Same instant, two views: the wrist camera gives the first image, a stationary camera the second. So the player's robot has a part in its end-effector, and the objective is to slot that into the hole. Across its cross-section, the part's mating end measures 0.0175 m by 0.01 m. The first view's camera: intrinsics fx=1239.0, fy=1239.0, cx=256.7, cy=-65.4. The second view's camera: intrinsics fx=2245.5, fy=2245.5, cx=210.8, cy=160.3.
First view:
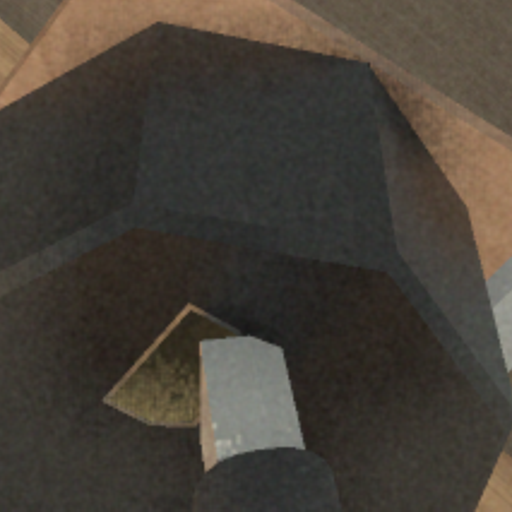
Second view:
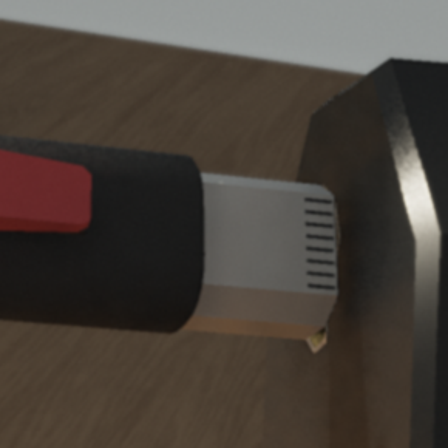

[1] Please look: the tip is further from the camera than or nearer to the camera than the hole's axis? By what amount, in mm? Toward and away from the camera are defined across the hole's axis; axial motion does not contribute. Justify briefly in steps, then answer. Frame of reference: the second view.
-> The second view: tip at (321, 257), hole at (322, 274)
The first view: tip at (240, 387), hole at (185, 374)
Let g be the gap along the axis, d the offset away from the second view's camera, and s the offset downward in the second view
s ≈ -1.9 mm
In the second view it looks 0.3 mm out along the axis: 0.97 g + 0.23 d = 0.3
In the first view it looks 6.9 mm across the axis (right is positive): -0.97 d - 0.26 s = 6.9
Solving: g = 1.9 mm, d = -6.6 mm
Answer: 6.6 mm nearer
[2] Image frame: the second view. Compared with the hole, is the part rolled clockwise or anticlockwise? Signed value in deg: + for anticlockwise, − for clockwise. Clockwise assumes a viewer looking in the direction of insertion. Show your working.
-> Across its tip, its midline runs from (318, 188) to (323, 328)
Matched to the hole, that would run from (335, 187) to (307, 327)
So it's rolled about 35° anticlockwise
Answer: 35
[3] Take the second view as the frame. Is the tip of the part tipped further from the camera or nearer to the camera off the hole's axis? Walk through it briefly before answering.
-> Tip at (321, 257)
20 mm back along its center line: (161, 242)
If it were straight, that would be at (155, 246)
The difference has a component of 4.0 px nearer to the camera
At about 1.33 px/mm, that's 4.0 / 1.33 = 3.0 mm
Its tail end leans asin(3.0 / 20) = 9° that way, so its tip points further from the camera
Answer: further
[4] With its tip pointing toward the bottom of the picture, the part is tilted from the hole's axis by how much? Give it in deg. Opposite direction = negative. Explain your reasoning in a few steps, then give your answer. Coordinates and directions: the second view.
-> Tip at (321, 257)
20 mm back along its center line: (161, 242)
If it were straight, that would be at (155, 246)
The difference has a component of 4.1 px toward the top of the picture
At about 8.58 px/mm, that's 4.1 / 8.58 = 0.5 mm
Its tail end leans asin(0.5 / 20) = 1° that way, so its tip points toward the bottom of the picture
Answer: 1
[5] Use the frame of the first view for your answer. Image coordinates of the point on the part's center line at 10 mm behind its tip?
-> (252, 454)
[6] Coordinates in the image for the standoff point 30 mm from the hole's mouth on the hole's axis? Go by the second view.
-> (78, 258)
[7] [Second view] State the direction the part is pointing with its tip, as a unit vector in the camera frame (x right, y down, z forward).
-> [0.94, 0.10, 0.32]
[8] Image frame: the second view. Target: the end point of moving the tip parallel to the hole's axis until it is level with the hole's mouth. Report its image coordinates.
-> (336, 258)
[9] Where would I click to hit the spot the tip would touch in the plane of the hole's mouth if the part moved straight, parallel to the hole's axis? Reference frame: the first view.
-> (240, 375)
